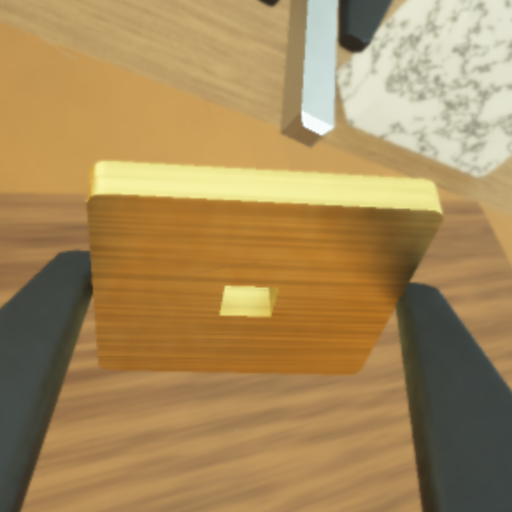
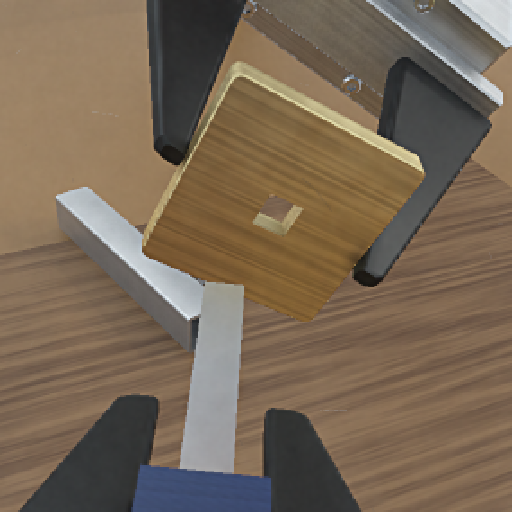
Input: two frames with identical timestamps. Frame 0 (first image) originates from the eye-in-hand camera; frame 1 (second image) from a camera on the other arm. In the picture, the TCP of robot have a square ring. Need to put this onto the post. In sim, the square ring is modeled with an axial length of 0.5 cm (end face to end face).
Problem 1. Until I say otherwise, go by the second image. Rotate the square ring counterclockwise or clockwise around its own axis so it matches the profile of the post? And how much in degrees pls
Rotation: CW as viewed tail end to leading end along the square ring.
Clockwise, 23°
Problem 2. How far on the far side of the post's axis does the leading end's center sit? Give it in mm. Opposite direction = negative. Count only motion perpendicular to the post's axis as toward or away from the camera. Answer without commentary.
0
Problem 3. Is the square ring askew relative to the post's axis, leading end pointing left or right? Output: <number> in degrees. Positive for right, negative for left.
4
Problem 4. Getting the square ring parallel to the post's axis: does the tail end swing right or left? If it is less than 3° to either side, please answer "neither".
Right
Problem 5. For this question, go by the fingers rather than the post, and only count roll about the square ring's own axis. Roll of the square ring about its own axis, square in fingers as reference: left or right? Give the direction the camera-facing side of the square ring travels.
Left
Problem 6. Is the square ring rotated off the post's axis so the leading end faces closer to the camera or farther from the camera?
Farther
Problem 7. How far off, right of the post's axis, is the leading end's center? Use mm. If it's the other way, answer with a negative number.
9
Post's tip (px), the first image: (306, 136)
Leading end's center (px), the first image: (247, 271)
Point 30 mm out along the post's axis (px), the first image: (297, 297)
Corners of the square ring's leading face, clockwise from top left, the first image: (89, 158), (440, 178), (354, 347), (100, 341)
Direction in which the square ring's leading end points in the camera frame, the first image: [-0.04, -0.82, 0.56]
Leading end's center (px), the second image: (277, 215)
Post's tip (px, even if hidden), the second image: (223, 295)
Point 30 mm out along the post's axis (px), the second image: (231, 213)
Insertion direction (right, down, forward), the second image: [-0.07, 0.66, -0.75]
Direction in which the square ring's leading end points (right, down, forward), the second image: [0.01, 0.75, -0.66]
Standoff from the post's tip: 29 mm
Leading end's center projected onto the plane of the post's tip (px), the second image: (277, 297)
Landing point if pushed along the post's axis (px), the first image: (262, 111)
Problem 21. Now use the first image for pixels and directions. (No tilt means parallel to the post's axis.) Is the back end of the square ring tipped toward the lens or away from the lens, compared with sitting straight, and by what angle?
Toward the lens, 3°
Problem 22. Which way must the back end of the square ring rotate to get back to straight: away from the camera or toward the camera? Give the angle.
Away from the camera, 3°
